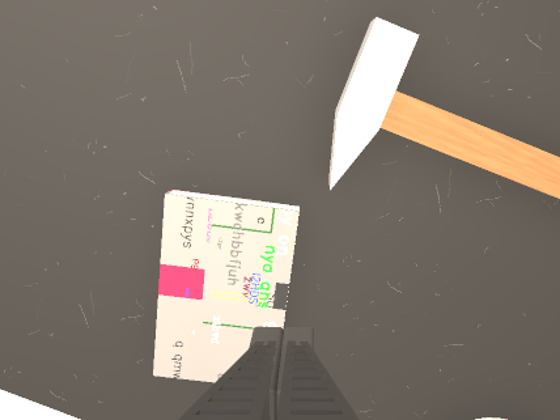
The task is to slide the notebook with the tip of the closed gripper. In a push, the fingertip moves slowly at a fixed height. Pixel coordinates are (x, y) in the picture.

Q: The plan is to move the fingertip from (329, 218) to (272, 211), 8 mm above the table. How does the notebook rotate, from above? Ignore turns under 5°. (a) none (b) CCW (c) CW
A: b
